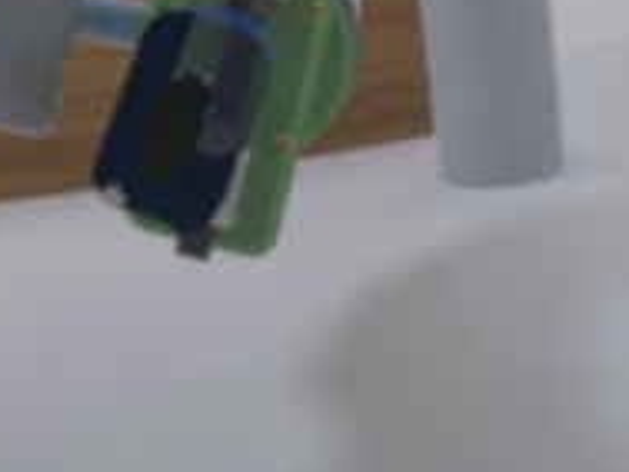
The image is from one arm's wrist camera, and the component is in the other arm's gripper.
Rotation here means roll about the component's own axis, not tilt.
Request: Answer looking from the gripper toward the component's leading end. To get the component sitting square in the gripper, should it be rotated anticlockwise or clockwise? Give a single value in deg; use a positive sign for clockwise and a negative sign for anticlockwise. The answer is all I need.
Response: 7

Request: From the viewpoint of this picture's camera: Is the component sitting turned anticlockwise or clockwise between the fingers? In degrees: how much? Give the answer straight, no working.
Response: 7° clockwise
